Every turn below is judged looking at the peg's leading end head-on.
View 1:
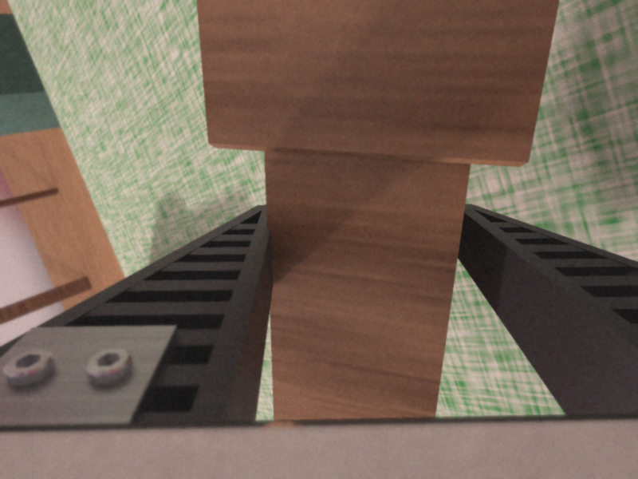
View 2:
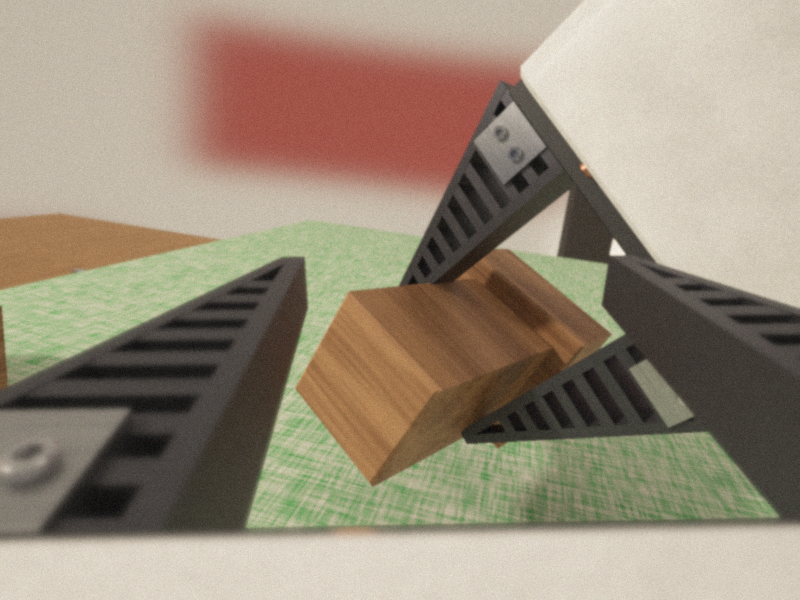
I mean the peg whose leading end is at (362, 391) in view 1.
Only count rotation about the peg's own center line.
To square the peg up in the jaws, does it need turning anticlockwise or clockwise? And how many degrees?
17° clockwise
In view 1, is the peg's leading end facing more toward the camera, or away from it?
Away
